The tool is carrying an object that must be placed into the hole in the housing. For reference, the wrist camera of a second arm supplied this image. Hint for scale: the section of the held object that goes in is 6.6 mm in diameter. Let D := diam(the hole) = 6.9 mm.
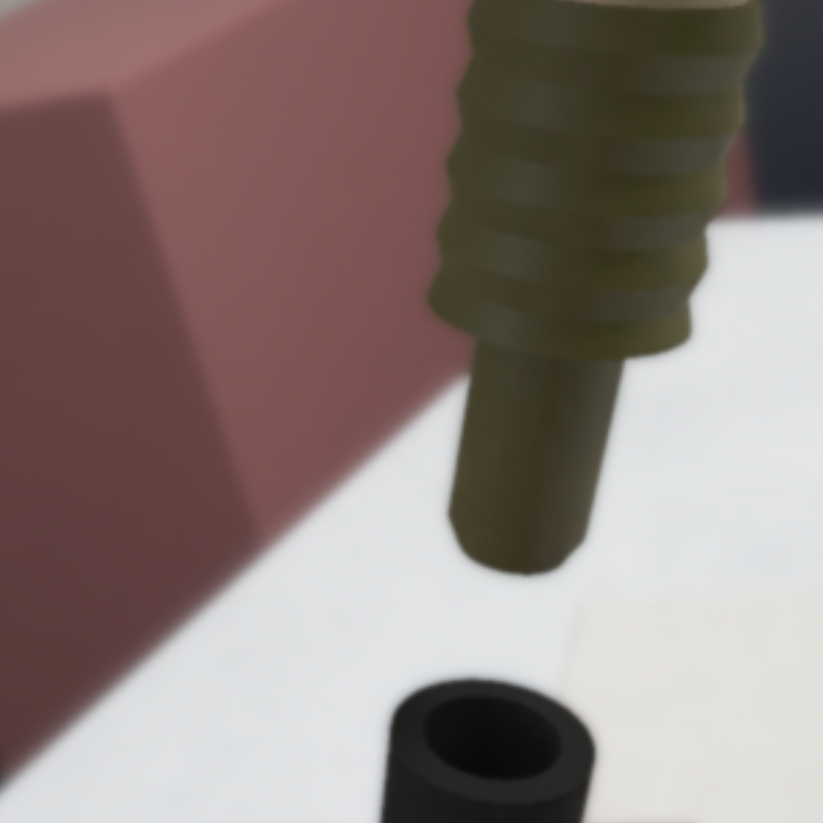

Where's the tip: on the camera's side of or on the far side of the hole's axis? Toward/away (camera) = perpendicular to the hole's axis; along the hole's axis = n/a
far side
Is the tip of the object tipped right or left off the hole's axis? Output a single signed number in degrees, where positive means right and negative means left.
-2
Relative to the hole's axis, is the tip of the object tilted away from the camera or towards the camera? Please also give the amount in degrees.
1 deg towards
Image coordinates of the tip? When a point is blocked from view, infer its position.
[511, 549]
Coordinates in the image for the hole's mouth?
[491, 736]
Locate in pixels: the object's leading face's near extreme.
[507, 575]
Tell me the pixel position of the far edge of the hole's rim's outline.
[497, 697]
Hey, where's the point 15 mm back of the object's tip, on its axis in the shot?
[570, 241]
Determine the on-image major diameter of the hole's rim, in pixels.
141
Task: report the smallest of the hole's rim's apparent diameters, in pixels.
82
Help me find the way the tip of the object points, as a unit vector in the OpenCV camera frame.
[-0.04, 0.86, 0.50]
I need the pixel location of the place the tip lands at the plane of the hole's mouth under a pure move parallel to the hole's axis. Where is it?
[486, 718]
